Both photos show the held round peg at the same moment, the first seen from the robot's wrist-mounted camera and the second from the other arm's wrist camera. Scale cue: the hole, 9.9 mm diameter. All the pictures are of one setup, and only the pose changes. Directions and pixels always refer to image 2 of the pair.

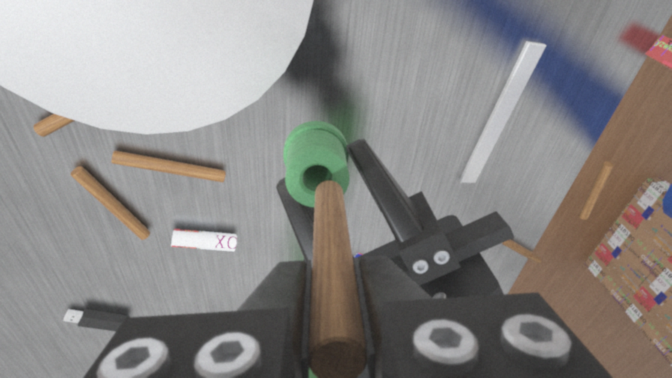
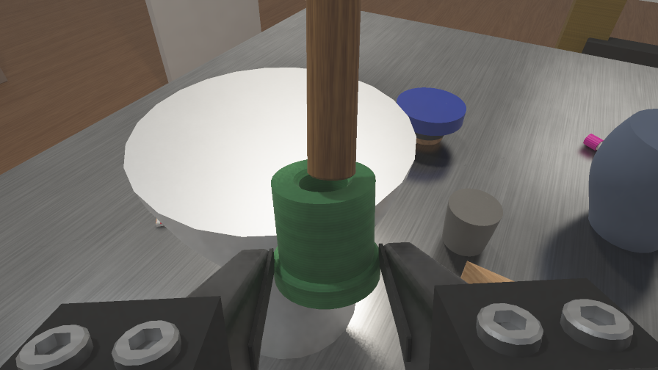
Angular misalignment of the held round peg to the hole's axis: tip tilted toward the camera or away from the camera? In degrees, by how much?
Toward, 9°

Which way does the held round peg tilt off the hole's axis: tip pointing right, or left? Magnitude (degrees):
Left, 3°

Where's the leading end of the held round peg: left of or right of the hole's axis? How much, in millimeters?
Right, 1.6 mm

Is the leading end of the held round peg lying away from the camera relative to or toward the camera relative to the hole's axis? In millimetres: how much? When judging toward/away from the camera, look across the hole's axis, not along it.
Toward, 4.7 mm

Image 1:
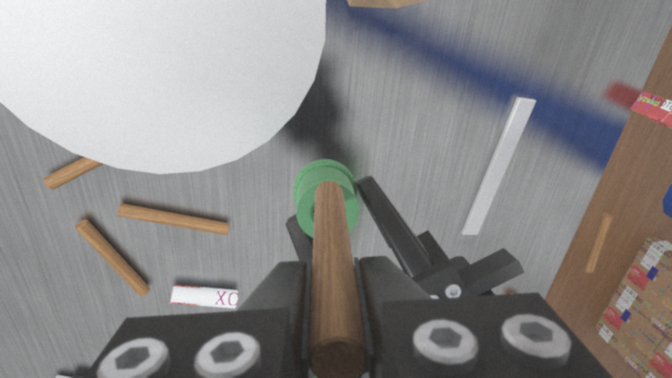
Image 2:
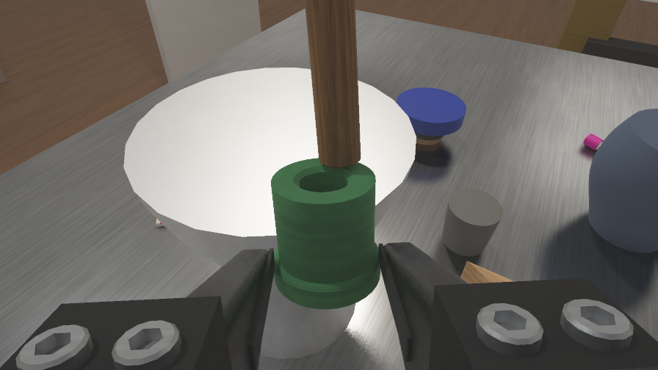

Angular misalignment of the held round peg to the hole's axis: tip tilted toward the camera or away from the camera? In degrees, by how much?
Toward, 1°

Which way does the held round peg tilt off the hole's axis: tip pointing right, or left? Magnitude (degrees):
Right, 2°

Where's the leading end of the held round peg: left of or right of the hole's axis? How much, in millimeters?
Right, 3.5 mm

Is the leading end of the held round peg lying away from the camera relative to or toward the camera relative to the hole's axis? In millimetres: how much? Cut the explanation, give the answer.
Away, 6.2 mm

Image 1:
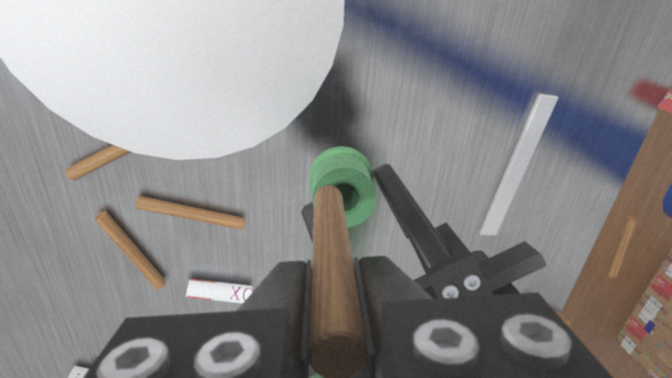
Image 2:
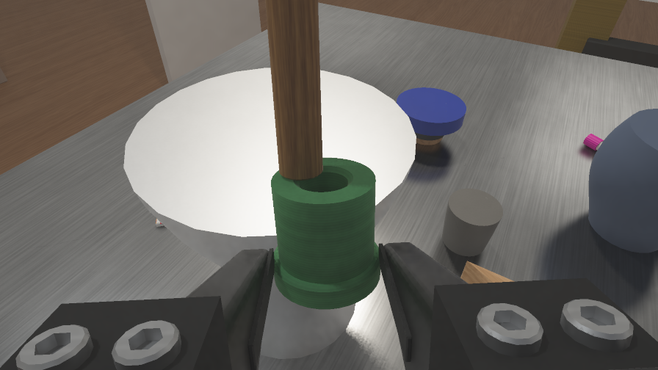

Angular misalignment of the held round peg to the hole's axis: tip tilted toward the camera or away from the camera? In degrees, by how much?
Toward, 1°

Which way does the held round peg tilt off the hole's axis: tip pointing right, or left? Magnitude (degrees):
Left, 1°

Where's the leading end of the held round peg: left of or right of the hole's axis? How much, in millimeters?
Left, 4.4 mm

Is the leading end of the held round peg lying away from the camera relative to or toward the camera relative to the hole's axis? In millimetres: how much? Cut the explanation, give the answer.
Away, 2.8 mm
